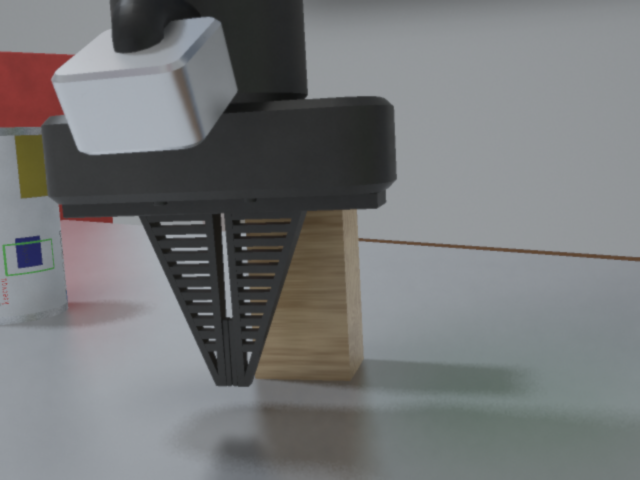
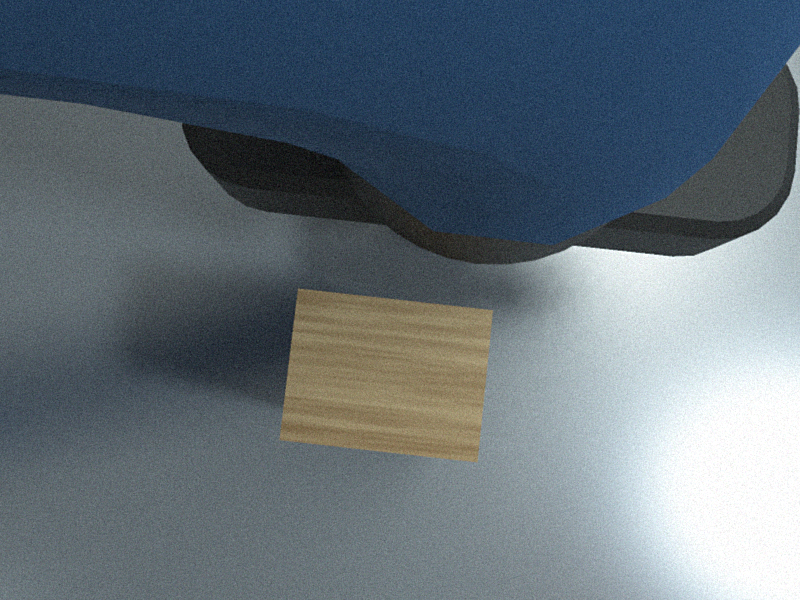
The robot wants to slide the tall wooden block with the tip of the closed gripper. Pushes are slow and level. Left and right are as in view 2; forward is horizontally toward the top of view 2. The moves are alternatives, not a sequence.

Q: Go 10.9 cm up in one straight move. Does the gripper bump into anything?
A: No

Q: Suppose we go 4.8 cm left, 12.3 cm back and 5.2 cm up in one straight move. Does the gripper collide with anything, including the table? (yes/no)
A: yes
